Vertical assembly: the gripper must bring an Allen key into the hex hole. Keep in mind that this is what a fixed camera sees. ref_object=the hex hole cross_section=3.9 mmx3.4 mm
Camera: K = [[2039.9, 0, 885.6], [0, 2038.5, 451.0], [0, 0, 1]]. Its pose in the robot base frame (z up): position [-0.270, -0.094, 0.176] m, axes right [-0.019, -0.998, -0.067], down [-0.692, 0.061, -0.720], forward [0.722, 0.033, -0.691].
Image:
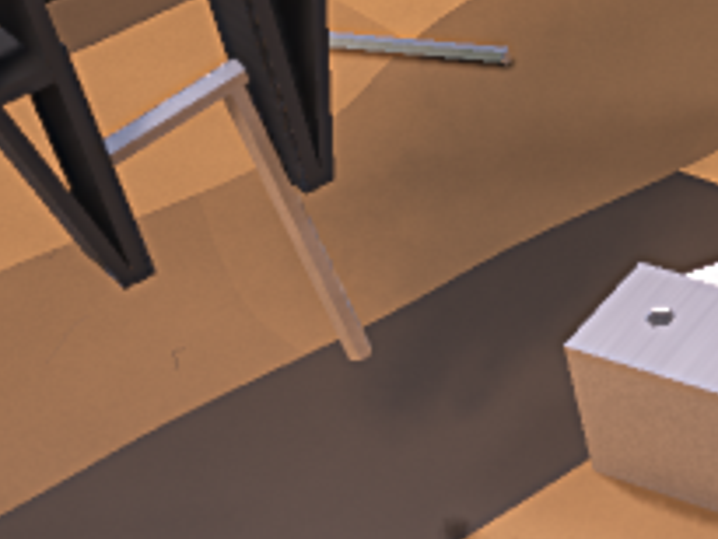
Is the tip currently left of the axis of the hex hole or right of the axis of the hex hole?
left
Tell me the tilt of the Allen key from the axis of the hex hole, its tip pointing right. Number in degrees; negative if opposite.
5
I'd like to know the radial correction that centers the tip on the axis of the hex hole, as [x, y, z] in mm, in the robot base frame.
[6.4, -38.0, 0.0]
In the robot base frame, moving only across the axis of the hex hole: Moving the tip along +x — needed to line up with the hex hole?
yes
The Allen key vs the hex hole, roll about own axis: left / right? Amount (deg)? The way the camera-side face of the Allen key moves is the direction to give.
Can't tell exactly from this view: somewhere between 32° left and 20° right. I'd look again from closer, or from another side.
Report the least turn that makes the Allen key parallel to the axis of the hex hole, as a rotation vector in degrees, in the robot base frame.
[3, 7, 0]
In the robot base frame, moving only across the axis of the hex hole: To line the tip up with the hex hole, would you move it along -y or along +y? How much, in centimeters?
3.80 cm -y
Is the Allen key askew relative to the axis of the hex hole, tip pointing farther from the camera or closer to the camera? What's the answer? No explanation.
farther
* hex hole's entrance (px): (660, 317)
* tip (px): (360, 353)
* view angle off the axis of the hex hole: 51°
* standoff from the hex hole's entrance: 0.25 cm
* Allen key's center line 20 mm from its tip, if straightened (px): (320, 229)
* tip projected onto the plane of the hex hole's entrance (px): (365, 367)
